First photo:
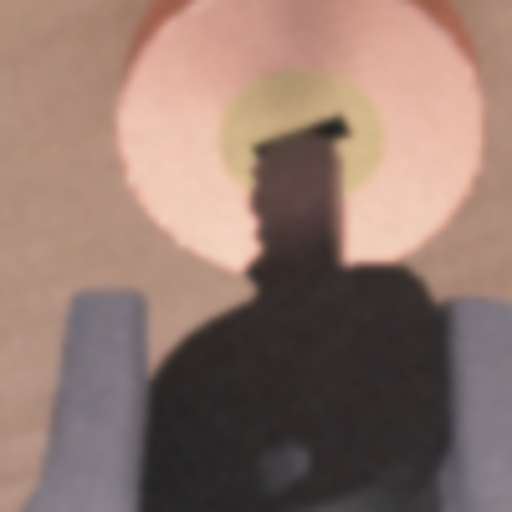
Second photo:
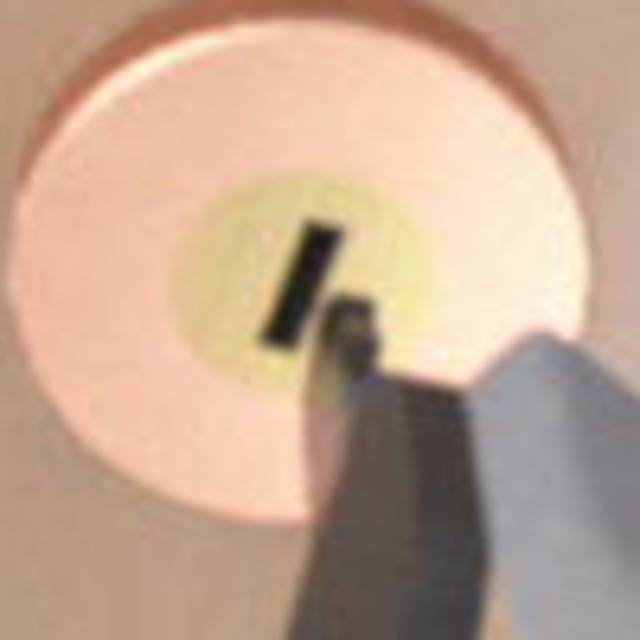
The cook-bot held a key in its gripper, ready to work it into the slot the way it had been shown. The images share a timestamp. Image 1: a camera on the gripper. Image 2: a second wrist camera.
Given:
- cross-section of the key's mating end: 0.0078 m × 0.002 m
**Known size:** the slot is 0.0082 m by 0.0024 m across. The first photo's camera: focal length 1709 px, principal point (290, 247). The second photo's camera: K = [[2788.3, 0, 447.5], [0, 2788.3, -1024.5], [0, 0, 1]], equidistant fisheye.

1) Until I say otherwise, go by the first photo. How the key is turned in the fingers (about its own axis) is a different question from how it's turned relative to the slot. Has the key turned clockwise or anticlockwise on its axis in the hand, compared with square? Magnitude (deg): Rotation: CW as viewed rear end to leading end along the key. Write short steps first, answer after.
Across its leading end, its midline runs from (279, 149) to (305, 139)
Square in the fingers, that would run from (277, 144) to (307, 144)
So it's rolled about 28° anticlockwise
=> 28 degrees anticlockwise

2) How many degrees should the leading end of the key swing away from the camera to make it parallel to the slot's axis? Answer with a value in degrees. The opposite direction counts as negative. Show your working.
If it were straight, the key would be seen about 34° from end-on
It's seen about 35° from end-on
Its rear end leans 35 - 34 = 1° further from the camera, so its leading end points nearer to the camera
=> 1

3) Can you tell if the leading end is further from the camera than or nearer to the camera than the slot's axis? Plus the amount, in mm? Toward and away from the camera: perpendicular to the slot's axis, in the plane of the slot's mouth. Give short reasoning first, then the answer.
The first photo: leading end at (292, 144), slot at (301, 140)
The second photo: leading end at (337, 322), slot at (301, 287)
Let g be the gap along the axis, d the offset away from the first photo's camera, and s the offset to the right in the first photo
s ≈ -0.7 mm
In the first photo it looks 0.3 mm out along the axis: 0.56 g + 0.83 d = 0.3
In the second photo it looks 2.0 mm out along the axis: 0.47 g - 0.65 d + 0.6 s = 2.0
Solving: g = 2.9 mm, d = -1.6 mm
=> 1.6 mm nearer
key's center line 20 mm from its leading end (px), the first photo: (291, 307)
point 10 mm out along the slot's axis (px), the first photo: (301, 213)
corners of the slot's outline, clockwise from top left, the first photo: (249, 145), (342, 112), (353, 135), (261, 167)
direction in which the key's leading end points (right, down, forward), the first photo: [0.00, -0.63, 0.78]
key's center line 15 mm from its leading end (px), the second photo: (351, 470)
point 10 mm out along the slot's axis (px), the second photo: (310, 380)
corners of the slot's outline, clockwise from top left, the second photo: (306, 215), (350, 228), (297, 356), (253, 344)
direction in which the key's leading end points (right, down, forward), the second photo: [-0.08, -0.01, 1.00]
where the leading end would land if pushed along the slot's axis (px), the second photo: (334, 295)
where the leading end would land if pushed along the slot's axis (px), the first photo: (292, 123)

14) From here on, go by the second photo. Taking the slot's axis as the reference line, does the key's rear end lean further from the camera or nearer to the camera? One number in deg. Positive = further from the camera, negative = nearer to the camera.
-1

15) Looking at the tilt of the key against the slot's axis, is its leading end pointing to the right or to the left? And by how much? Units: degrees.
1 degree right
